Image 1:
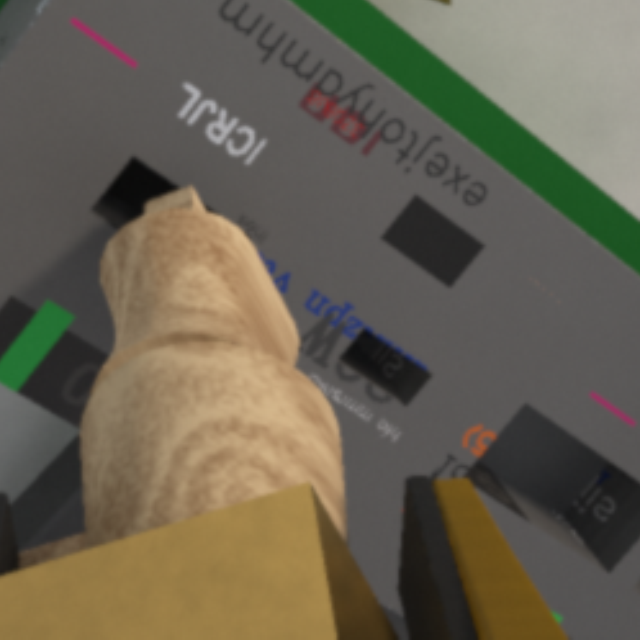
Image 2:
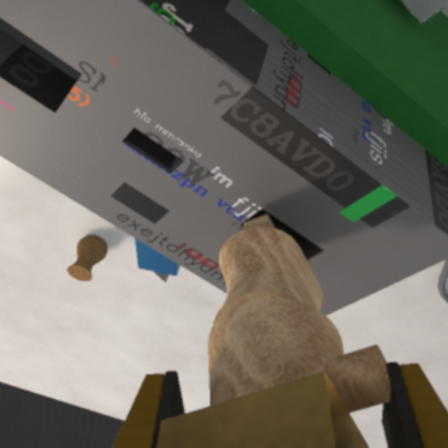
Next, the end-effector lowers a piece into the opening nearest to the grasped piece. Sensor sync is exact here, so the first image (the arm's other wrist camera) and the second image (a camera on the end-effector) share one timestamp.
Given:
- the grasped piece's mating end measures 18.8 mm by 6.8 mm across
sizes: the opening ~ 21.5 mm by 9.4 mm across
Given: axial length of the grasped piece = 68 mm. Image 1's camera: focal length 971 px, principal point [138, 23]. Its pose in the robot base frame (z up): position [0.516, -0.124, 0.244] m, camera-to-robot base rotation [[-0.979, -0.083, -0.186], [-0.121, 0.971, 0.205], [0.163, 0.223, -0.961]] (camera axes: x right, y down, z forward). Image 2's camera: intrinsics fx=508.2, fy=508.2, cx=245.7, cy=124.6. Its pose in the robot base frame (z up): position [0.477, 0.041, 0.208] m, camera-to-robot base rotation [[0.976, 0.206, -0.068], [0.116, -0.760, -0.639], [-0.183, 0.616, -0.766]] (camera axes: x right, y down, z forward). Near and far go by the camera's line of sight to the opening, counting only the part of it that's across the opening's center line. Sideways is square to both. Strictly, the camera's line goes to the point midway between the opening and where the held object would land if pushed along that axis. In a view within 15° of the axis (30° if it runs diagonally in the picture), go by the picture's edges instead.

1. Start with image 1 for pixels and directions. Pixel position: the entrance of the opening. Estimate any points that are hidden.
[172, 224]

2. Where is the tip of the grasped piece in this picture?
[196, 241]

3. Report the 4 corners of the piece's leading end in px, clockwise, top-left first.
[148, 201], [191, 185], [243, 279], [201, 294]

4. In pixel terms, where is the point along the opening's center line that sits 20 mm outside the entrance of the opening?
[204, 293]

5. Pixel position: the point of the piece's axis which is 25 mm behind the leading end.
[206, 379]

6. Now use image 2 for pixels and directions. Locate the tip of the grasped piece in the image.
[270, 243]

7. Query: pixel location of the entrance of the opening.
[282, 237]

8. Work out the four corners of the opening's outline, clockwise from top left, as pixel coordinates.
[241, 225], [262, 209], [323, 250], [300, 264]

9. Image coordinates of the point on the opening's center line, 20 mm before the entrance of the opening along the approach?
[271, 302]

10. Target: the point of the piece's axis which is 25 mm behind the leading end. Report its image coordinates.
[273, 316]

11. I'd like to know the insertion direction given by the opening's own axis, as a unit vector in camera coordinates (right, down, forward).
[0.18, -0.62, 0.77]

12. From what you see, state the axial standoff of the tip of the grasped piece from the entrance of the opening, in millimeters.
3

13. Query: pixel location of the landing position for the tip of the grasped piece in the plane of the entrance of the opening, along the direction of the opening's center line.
[272, 233]

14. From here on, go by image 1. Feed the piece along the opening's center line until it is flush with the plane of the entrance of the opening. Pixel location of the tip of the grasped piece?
[191, 231]

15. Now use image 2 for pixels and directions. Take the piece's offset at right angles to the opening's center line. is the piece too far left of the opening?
yes

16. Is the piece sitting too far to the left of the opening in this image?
Yes

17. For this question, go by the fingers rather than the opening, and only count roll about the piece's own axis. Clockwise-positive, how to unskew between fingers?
+21°

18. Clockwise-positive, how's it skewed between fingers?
-21°

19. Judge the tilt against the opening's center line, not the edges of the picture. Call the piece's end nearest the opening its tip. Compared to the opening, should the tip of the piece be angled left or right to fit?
Right.

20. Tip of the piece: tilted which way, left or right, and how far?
9° to the left

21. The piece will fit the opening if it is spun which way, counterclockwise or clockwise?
counterclockwise

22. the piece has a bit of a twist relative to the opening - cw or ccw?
cw

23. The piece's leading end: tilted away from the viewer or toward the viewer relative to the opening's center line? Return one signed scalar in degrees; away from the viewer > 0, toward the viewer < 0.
14

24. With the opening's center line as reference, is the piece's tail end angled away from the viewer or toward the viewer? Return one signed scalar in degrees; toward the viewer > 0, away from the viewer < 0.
14

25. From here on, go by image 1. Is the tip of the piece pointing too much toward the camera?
Yes

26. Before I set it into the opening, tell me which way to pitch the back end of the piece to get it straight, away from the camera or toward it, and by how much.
Toward the camera by 8°
